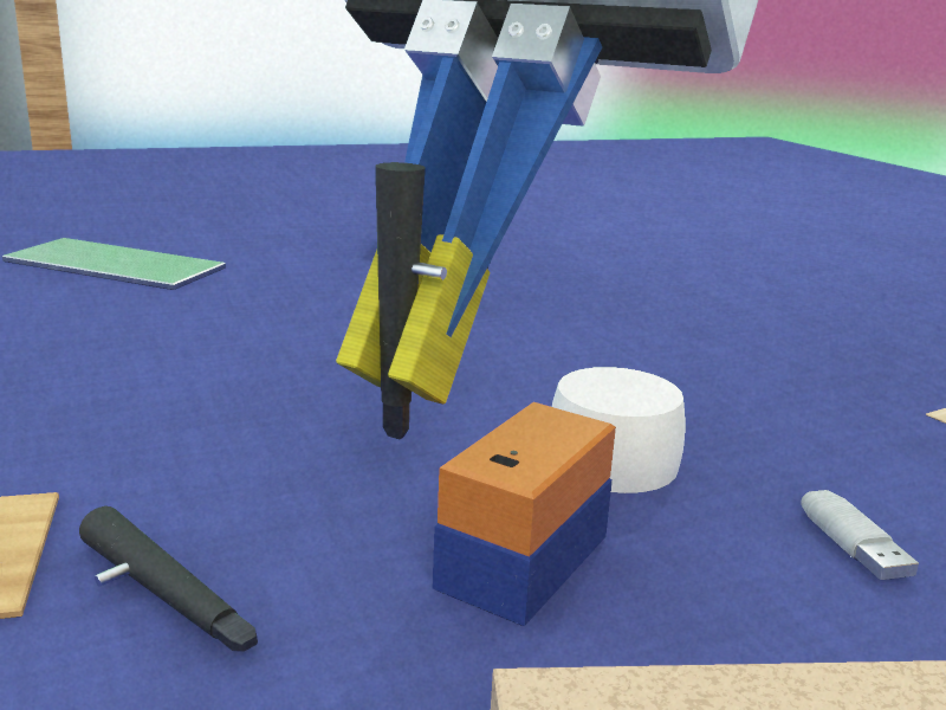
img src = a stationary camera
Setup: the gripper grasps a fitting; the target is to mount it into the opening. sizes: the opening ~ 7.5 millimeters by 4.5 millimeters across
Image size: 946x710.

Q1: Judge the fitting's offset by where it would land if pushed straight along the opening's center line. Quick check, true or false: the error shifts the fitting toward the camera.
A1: False

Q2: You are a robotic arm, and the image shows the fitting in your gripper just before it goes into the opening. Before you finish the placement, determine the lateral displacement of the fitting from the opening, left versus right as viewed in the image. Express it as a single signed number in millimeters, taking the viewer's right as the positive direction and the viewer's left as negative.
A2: -29.0 mm
